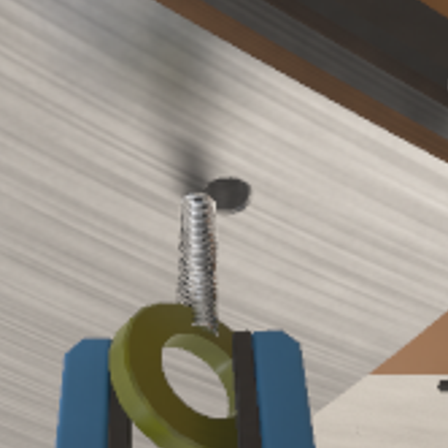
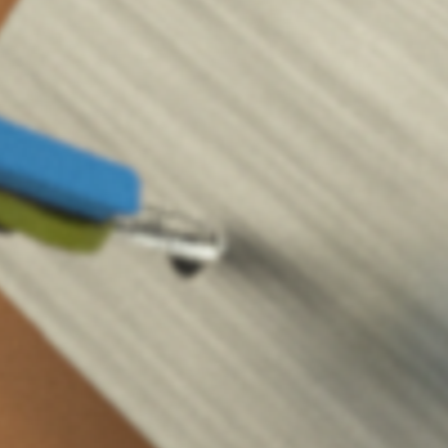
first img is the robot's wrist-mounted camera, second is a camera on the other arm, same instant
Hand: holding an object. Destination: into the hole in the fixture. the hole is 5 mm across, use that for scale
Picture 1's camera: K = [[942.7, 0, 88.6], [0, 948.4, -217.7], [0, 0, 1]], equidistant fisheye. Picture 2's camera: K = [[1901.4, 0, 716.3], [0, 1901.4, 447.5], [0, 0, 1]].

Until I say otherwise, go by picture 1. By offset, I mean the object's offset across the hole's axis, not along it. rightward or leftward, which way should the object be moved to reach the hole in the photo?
rightward
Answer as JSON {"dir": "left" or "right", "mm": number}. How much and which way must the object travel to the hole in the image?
{"dir": "right", "mm": 3}
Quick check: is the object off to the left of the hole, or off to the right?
It's off to the left.
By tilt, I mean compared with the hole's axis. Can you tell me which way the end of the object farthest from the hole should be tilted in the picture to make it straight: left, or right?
Right
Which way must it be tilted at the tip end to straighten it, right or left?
left
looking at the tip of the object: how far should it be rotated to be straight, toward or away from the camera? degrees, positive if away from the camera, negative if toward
-3.6°
